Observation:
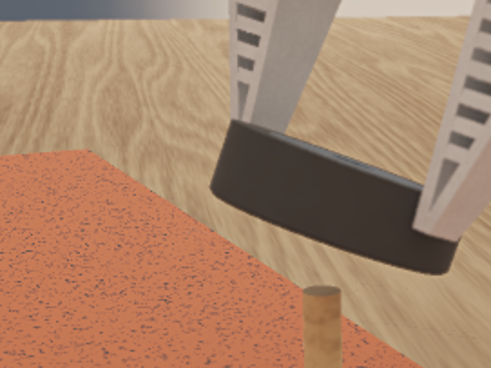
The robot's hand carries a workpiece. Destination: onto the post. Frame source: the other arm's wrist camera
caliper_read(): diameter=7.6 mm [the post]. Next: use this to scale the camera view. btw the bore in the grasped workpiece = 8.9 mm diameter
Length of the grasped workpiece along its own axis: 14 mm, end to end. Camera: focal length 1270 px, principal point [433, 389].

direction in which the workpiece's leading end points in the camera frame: [-0.34, 0.92, 0.18]
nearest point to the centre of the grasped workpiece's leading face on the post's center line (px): [320, 234]
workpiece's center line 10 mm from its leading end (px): [346, 183]
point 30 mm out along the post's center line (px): [317, 135]
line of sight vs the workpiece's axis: 85°
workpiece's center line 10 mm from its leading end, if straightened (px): [328, 181]
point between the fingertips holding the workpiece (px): [337, 193]
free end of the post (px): [321, 290]
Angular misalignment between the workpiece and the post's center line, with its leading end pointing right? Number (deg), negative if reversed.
-20
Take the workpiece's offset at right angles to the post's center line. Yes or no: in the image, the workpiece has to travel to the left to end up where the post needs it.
Yes
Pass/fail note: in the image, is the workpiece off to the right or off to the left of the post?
Off to the right
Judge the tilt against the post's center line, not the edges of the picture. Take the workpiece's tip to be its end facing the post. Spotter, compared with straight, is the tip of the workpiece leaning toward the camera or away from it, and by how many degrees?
Toward the camera, 8°
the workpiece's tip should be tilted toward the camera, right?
no
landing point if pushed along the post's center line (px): [330, 288]
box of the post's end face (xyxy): [302, 285, 341, 296]
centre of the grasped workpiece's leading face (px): [329, 233]
